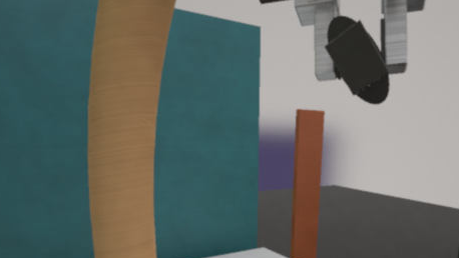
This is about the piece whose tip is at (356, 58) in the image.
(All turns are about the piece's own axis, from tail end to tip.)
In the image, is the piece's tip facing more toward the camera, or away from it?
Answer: toward
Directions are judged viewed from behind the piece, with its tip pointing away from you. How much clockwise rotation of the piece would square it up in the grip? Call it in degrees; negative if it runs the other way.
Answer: -29
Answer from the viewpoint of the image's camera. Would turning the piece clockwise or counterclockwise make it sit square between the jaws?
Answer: clockwise
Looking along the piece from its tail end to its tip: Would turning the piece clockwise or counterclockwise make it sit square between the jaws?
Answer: counterclockwise
